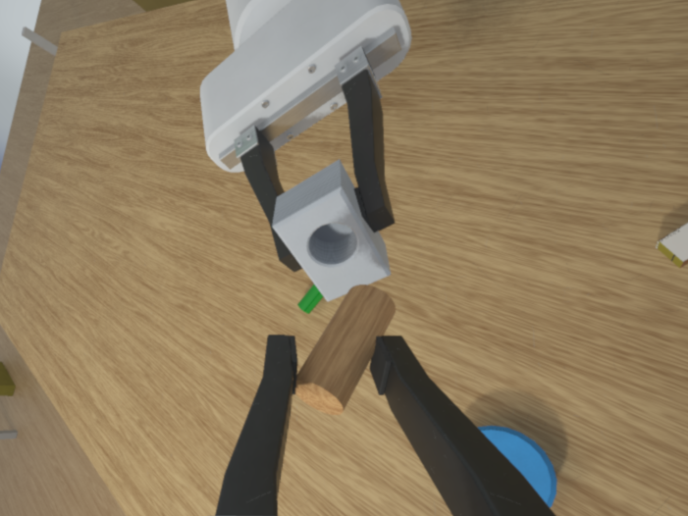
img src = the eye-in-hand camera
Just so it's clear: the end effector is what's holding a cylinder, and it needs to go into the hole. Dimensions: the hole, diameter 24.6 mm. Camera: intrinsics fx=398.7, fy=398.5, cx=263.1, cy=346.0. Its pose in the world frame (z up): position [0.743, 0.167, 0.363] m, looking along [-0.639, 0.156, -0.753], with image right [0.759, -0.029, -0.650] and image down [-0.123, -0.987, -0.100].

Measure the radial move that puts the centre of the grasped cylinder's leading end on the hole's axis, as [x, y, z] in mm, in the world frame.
[-9.5, 7.2, 17.1]
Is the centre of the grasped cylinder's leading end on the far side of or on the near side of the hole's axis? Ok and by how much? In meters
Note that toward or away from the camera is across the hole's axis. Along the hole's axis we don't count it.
0.013 m to the far side
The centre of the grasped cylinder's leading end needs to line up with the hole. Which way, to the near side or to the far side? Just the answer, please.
Near side
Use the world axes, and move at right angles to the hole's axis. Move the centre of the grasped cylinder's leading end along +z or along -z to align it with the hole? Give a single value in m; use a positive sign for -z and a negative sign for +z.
-0.017
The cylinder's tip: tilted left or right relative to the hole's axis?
Right
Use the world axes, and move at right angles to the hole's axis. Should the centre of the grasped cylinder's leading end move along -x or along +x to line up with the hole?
-x
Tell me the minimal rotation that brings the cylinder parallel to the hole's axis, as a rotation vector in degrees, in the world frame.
[5, 15, 23]
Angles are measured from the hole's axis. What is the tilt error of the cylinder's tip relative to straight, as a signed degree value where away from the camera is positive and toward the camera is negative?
-6.7°
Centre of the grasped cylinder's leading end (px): [370, 303]
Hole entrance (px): [332, 245]
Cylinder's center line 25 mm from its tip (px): [348, 342]
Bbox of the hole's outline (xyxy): [308, 224, 357, 265]
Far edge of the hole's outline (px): [334, 265]
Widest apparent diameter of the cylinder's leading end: 51 px
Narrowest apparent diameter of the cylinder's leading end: 31 px
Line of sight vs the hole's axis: 33.4 deg
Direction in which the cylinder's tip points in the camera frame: [0.52, -0.75, 0.41]
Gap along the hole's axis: 0.032 m
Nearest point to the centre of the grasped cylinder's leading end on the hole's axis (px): [333, 285]
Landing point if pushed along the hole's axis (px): [366, 263]
